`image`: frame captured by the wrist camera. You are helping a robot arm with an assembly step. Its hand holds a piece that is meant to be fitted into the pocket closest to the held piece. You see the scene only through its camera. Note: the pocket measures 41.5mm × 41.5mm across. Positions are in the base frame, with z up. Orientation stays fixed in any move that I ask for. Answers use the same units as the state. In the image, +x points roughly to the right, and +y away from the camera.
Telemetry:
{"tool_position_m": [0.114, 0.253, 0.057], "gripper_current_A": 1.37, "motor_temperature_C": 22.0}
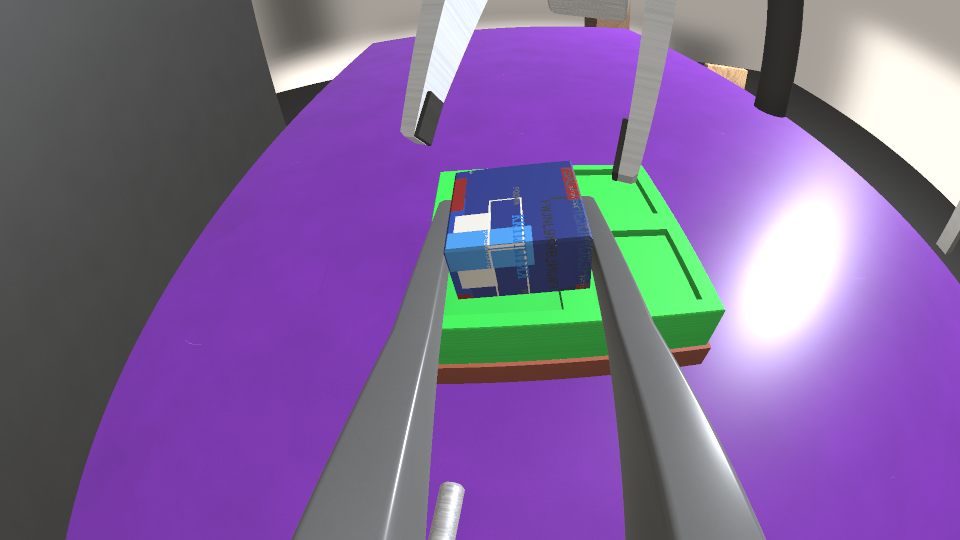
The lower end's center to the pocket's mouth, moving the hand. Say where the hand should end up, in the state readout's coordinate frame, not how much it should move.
[0.107, 0.257, 0.044]
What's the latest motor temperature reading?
22.0 C
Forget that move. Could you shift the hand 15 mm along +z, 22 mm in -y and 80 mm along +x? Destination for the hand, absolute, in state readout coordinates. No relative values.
[0.194, 0.231, 0.072]
